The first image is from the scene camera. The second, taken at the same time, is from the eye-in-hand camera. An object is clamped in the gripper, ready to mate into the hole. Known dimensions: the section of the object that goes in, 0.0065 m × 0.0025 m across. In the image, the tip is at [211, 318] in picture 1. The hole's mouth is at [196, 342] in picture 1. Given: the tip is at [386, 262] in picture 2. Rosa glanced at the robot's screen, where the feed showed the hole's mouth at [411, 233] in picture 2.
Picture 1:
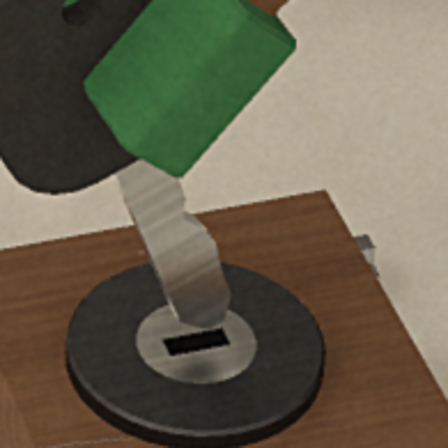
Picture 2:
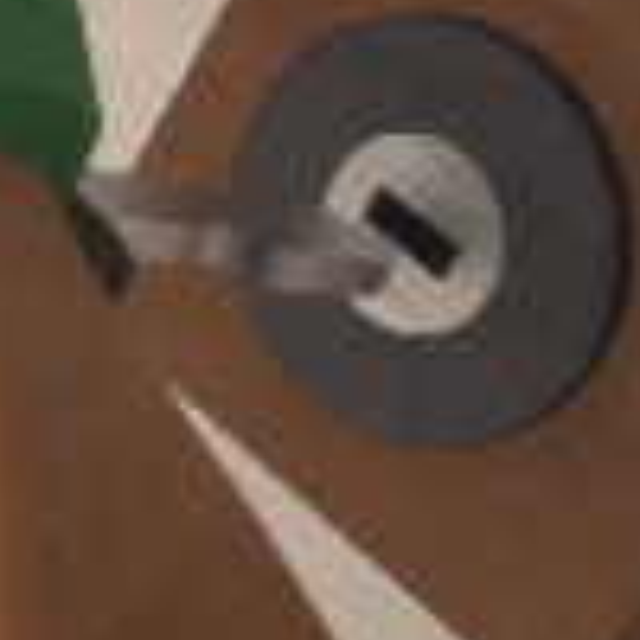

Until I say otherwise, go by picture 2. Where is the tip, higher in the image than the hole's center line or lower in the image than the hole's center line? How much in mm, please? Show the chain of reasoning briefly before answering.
Tip at [386, 262], hole at [411, 233]
Gap along the axis ≈ 3.9 mm
Pushed straight in, it lands at [417, 254]
Its miss has a component of 21.6 px down in the image
Scale that way ≈ 16.25 px/mm
Offset = 21.6 / 16.25 = 1.3 mm
So: 1.3 mm lower
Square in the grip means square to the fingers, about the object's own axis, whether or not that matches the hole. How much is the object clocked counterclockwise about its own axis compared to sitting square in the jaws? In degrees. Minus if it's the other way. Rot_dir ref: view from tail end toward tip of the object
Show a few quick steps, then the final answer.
Across its tip, its midline runs from [377, 279] to [395, 244]
Square in the fingers, that would run from [377, 279] to [395, 244]
So it's rolled about 0°
So: 0
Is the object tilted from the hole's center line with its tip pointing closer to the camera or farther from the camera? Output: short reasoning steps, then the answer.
Tip at [386, 262]
20 mm back along its center line: [137, 220]
If it were straight, that would be at [212, 307]
The difference has a component of 62.8 px farther from the camera
At about 14.69 px/mm, that's 62.8 / 14.69 = 4.3 mm
Its tail end leans asin(4.3 / 20) = 12° that way, so its tip points closer to the camera
So: Closer
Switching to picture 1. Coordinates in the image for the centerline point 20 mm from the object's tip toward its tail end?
[155, 188]
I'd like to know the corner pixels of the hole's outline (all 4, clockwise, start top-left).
[161, 339], [222, 327], [231, 345], [170, 357]
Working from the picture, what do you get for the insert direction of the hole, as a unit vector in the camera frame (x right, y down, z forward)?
[-0.03, 0.67, 0.74]
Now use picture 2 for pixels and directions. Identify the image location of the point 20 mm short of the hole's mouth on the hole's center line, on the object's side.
[243, 275]
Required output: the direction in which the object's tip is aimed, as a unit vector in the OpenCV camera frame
[0.81, 0.18, 0.56]
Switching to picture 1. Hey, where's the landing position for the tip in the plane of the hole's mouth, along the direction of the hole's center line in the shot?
[208, 346]
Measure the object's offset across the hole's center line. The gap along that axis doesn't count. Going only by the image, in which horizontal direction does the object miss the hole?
Rightward
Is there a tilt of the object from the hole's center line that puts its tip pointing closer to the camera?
No
